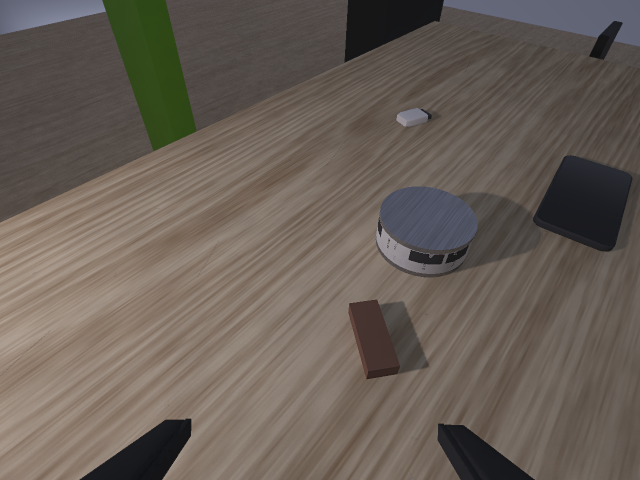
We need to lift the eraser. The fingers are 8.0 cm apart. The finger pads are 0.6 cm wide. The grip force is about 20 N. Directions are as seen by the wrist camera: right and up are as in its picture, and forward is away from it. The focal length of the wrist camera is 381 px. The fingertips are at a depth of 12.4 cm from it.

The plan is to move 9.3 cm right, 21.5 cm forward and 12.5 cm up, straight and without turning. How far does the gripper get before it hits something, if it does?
All the way
